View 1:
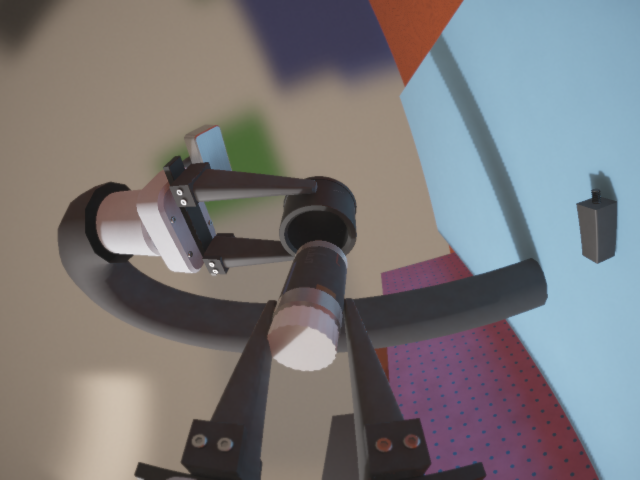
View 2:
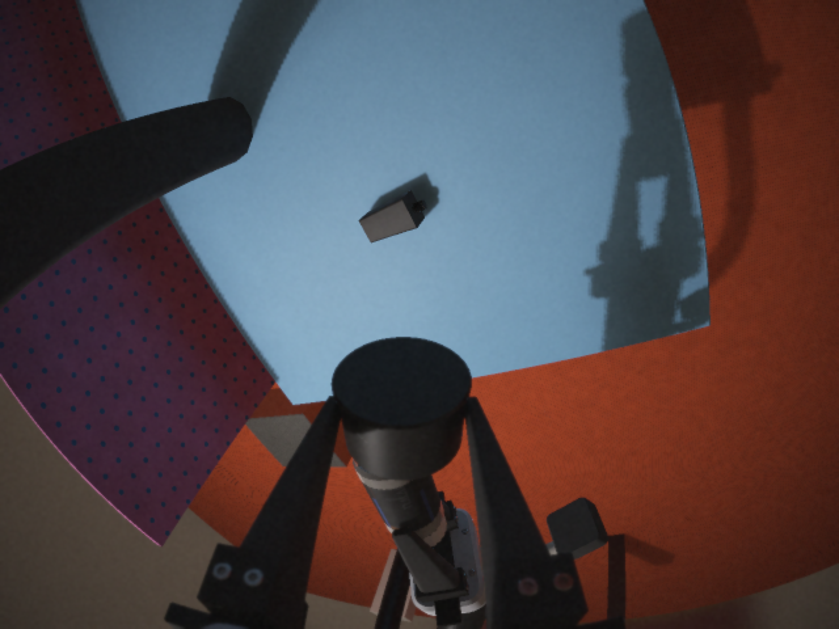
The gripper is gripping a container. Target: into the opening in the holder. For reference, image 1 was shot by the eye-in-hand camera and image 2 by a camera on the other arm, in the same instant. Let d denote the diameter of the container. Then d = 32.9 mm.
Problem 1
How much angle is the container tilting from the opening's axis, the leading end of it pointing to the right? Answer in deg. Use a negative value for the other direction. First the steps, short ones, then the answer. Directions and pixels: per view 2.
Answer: Leading end at (385, 449)
50 mm back along its center line: (411, 509)
If it were straight, that would be at (391, 505)
The difference has a component of 20.0 px to the right
At about 1.84 px/mm, that's 20.0 / 1.84 = 10.9 mm
Its back end leans asin(10.9 / 50) = 13° that way, so its leading end points to the left
So: -13
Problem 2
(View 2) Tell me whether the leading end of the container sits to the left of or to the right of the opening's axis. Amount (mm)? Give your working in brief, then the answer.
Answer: Leading end at (385, 449), opening at (403, 433)
Gap along the axis ≈ 13.8 mm
Pushed straight in, it lands at (383, 430)
Its miss has a component of 19.9 px to the left
Scale that way ≈ 2.33 px/mm
Offset = 19.9 / 2.33 = 8.5 mm
So: 8.5 mm left
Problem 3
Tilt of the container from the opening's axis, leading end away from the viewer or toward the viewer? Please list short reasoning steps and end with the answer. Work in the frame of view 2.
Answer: Leading end at (385, 449)
50 mm back along its center line: (411, 509)
If it were straight, that would be at (391, 505)
The difference has a component of 6.4 px toward the viewer
At about 1.53 px/mm, that's 6.4 / 1.53 = 4.2 mm
Its back end leans asin(4.2 / 50) = 5° that way, so its leading end points away from the viewer
So: Away
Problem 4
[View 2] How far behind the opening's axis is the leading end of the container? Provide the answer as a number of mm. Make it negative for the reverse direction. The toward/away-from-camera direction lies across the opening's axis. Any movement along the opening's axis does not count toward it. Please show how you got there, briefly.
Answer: View 2: leading end at (385, 449), opening at (403, 433)
View 1: leading end at (321, 262), opening at (317, 237)
Let g be the gap along the axis, d the offset away from view 2's camera, and s the offset to the right in view 2
s ≈ -8.5 mm
In view 2 it looks 7.4 mm out along the axis: 0.66 g - 0.75 d - 0.03 s = 7.4
In view 1 it looks 3.3 mm across the axis (right is positive): 1.0 d - 0.07 s = 3.3
Solving: g = 13.9 mm, d = 2.7 mm
So: 2.7
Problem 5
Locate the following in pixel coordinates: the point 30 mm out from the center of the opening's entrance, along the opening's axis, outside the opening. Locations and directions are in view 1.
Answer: (314, 272)
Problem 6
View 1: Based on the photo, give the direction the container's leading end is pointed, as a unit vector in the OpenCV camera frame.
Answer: [0.13, -0.48, 0.87]
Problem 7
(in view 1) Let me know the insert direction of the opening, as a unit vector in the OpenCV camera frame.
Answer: [0.04, -0.66, 0.75]
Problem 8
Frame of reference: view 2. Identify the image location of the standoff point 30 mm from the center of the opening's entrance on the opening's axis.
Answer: (405, 473)
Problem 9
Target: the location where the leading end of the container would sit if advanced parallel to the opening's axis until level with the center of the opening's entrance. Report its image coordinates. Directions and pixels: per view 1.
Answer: (321, 247)
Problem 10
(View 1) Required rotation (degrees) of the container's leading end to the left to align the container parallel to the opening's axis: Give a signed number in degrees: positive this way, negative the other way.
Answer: 6
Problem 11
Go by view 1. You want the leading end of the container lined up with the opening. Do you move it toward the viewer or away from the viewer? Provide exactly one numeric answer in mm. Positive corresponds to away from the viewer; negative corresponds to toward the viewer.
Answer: -8.4
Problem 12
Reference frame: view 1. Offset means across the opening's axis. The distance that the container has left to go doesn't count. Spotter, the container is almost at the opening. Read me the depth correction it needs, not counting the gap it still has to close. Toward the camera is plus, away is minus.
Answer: +8.4 mm
